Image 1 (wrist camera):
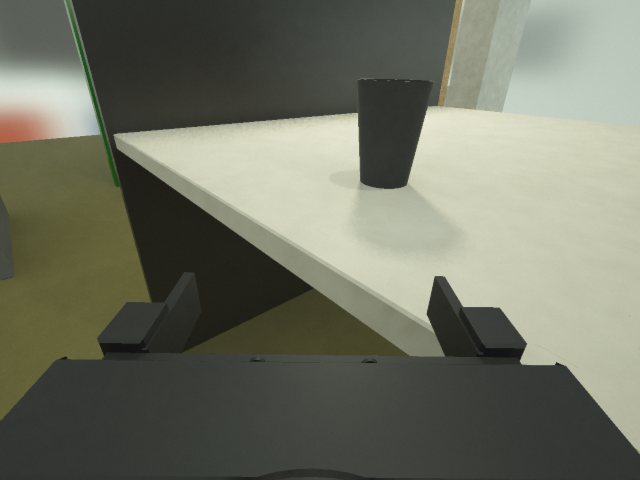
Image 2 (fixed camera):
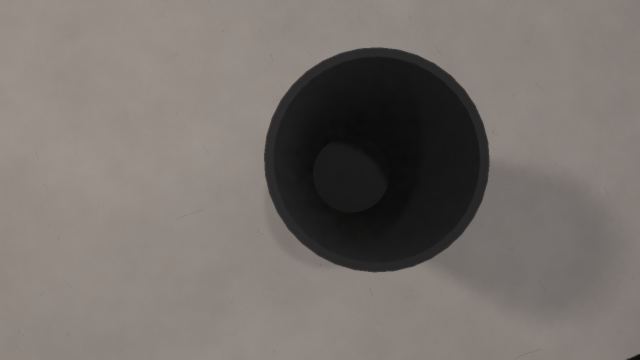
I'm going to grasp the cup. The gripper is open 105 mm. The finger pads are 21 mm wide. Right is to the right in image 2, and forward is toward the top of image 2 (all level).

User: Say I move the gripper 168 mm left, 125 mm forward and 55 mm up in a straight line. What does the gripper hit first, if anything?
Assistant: Nothing
